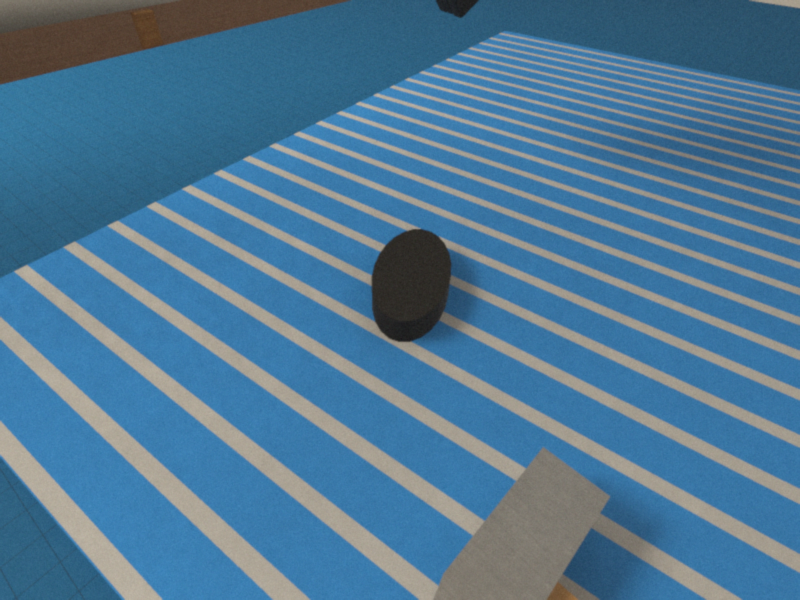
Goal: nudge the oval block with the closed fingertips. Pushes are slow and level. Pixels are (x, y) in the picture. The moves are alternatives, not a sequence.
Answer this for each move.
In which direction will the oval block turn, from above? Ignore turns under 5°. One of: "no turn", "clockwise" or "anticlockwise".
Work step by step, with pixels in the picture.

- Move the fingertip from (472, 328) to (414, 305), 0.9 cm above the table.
Center of mass: (411, 280)
Looking along the push, its line passes 1.7 cm left of the center of mass.
Pushing on the left turns it clockwise.
Answer: clockwise

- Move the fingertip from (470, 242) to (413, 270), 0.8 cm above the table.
Center of mass: (411, 280)
Looking along the push, its line passes 0.6 cm right of the center of mass.
Pushing on the right turns it counterclockwise.
Answer: anticlockwise
